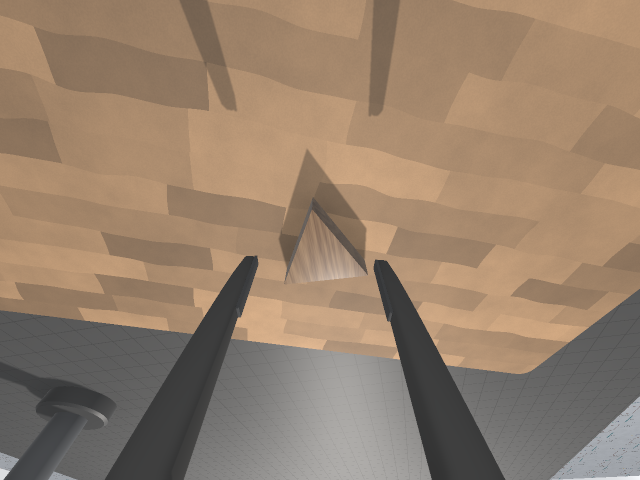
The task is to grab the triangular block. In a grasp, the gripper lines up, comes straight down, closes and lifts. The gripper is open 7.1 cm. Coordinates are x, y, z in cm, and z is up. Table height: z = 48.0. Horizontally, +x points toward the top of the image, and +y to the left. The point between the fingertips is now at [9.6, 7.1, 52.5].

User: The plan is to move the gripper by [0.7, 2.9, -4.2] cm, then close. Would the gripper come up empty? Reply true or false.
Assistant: true

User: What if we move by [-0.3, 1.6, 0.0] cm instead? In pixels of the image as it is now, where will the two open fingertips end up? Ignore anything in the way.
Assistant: [232, 263] and [347, 267]

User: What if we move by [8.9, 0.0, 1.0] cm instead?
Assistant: [217, 90] and [408, 98]

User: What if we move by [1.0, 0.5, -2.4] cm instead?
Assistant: [256, 225] and [362, 228]

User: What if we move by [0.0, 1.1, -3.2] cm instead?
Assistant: [252, 231] and [350, 234]

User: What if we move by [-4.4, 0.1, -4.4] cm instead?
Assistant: [275, 267] and [357, 269]

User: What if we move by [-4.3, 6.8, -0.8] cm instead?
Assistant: [176, 297] and [273, 300]

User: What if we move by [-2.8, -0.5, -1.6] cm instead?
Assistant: [274, 275] and [371, 278]
